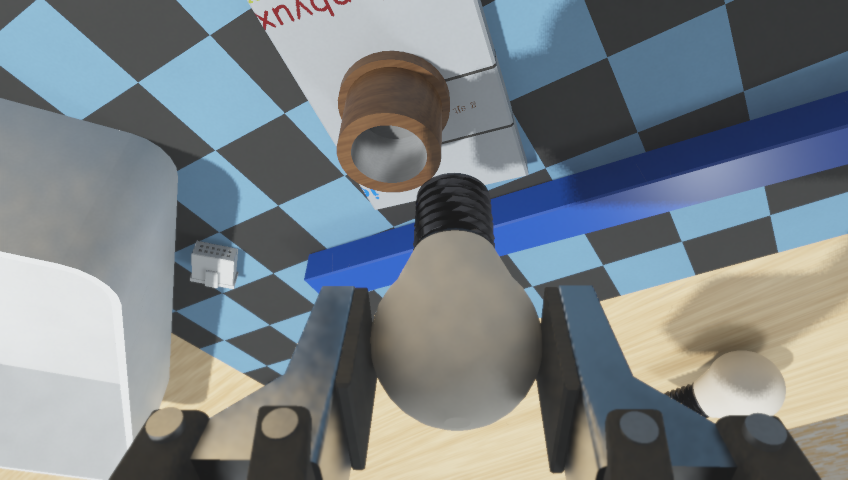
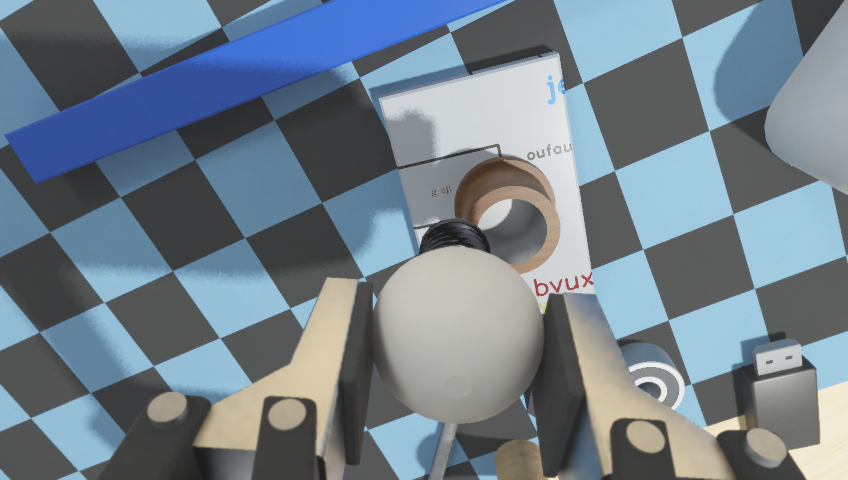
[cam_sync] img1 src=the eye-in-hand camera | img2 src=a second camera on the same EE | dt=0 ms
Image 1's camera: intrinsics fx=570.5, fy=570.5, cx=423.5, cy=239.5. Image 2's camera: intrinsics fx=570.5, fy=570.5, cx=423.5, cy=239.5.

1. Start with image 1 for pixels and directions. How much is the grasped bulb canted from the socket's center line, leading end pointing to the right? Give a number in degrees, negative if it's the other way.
-1

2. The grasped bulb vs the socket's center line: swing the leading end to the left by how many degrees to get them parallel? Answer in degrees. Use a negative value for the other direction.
-1

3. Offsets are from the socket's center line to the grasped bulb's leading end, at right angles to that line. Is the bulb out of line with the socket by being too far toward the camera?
Yes

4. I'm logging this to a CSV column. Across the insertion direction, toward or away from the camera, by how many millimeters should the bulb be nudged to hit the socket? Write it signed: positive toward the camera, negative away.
-1

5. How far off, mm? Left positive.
-15 mm

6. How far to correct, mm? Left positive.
15 mm

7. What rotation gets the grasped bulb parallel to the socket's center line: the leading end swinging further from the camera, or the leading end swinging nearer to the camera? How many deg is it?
1° nearer
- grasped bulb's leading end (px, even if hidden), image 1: (453, 198)
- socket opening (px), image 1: (389, 155)
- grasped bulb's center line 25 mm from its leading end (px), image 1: (454, 290)
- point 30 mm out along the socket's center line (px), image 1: (378, 253)
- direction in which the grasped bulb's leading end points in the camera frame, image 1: [0.02, -0.76, 0.65]
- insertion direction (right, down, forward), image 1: [0.03, -0.77, 0.64]
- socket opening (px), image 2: (511, 232)
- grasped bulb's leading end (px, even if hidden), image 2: (454, 249)
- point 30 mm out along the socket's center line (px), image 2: (528, 285)
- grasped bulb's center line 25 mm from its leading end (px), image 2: (455, 302)
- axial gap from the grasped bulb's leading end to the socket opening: 14 mm
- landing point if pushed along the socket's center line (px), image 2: (453, 227)
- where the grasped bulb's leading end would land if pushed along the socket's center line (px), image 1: (452, 155)
